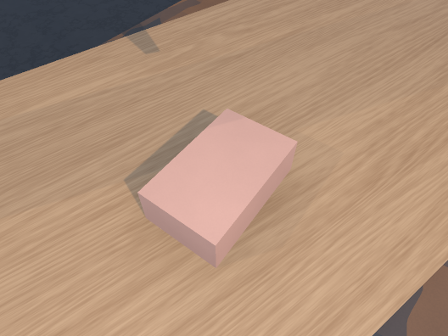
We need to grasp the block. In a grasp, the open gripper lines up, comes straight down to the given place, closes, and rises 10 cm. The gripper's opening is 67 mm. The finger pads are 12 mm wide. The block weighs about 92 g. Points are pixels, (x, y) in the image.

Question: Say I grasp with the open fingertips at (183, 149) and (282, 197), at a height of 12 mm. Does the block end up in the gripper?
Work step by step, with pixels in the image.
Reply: Way in: clear.
The fingers overlap it by 14 mm from their tips.
Width at the pads: 50 mm
Once gripped, the pads press on it head-on.
Weight: about 92 g
Center of mass: (222, 179), 8 mm horizontally from the middle of where it's gripped
The pads can hold that.
Answer: Yes
